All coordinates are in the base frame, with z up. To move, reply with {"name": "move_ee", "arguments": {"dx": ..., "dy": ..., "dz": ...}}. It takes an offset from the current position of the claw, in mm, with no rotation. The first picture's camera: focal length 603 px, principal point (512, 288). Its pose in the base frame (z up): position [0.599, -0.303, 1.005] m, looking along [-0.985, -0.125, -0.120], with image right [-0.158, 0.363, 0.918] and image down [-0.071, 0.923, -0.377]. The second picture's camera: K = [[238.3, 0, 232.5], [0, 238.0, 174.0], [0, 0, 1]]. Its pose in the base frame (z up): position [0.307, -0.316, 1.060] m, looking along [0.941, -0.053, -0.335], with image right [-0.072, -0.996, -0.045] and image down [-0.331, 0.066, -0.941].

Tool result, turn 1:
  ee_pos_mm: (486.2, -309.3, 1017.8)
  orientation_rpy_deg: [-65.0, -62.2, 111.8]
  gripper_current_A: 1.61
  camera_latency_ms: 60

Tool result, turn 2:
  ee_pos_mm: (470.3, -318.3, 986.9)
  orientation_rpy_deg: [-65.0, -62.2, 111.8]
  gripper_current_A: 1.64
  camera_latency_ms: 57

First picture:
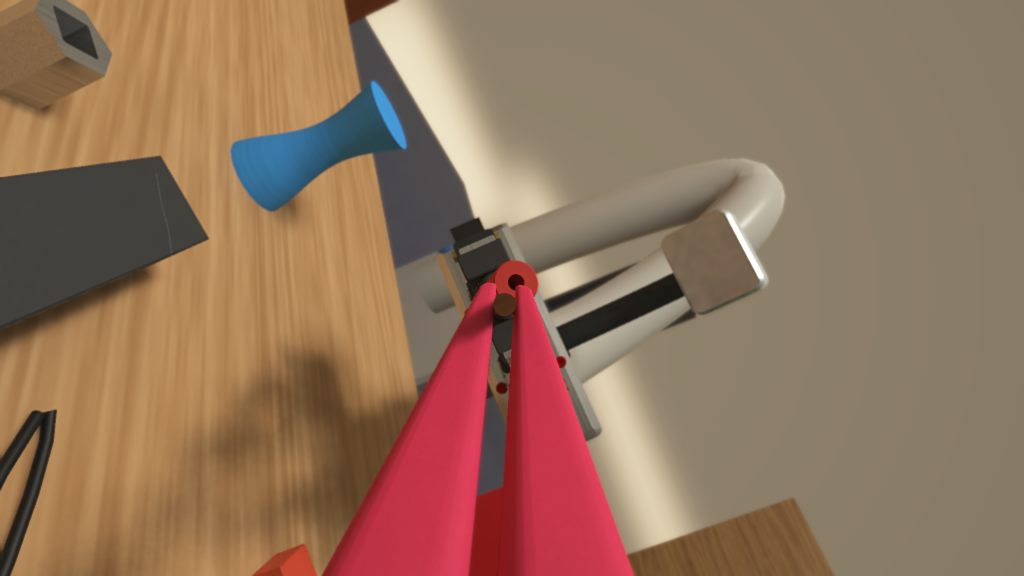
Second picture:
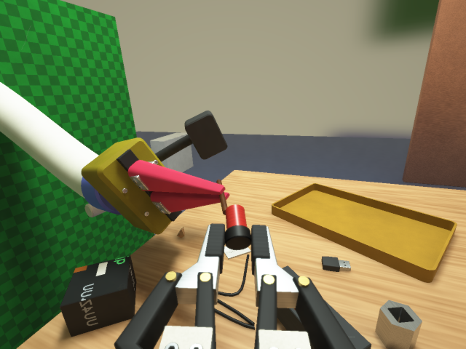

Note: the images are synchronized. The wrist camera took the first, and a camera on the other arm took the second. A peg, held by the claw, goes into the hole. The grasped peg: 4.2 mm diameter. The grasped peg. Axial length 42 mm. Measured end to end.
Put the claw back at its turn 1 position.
{"name": "move_ee", "arguments": {"dx": 15.9, "dy": 9.0, "dz": 30.9}}
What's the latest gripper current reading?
1.64 A
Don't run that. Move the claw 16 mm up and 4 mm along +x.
{"name": "move_ee", "arguments": {"dx": 4.0, "dy": 0.0, "dz": 16.0}}
